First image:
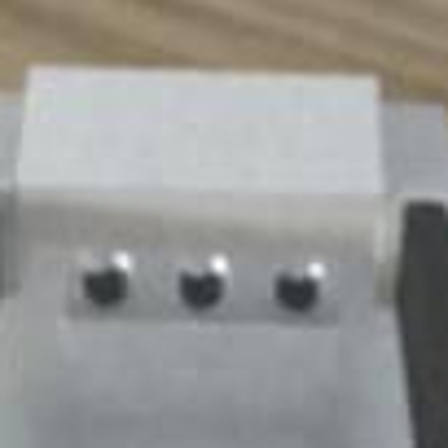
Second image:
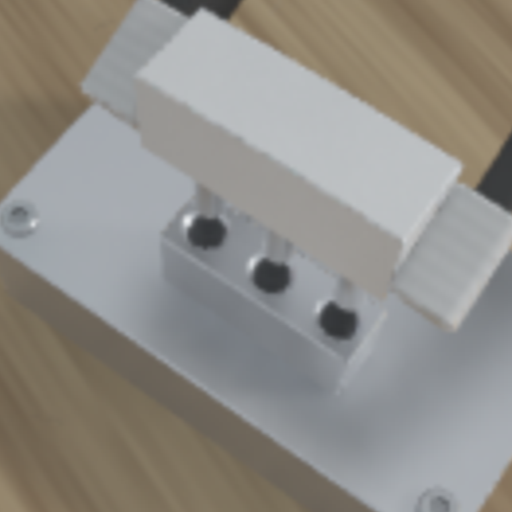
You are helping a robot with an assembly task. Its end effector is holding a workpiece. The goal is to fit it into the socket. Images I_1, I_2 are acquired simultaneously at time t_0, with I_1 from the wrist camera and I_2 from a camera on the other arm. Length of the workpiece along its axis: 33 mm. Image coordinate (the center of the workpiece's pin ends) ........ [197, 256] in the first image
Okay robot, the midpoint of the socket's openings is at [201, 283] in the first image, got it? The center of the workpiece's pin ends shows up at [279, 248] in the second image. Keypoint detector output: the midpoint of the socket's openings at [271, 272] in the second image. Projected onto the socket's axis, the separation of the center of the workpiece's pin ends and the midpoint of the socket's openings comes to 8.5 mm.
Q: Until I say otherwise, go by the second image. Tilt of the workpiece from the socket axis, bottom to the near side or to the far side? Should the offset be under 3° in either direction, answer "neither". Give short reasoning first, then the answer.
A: If it were straight, the workpiece would be seen about 27° from end-on
It's seen about 28° from end-on
Its back end leans 28 - 27 = 1° to the far side, so its bottom points to the near side
So: neither
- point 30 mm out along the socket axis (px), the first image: [204, 175]
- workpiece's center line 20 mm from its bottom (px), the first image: [200, 182]
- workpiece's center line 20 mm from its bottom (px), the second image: [289, 174]
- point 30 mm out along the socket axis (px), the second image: [286, 166]
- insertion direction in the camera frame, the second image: [0.01, 0.34, 0.94]
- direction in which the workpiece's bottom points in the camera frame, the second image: [0.01, 0.34, 0.94]
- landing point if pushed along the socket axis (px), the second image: [275, 274]
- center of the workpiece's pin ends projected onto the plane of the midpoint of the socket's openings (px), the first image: [196, 283]
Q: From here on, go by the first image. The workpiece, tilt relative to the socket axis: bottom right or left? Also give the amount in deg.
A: 0°
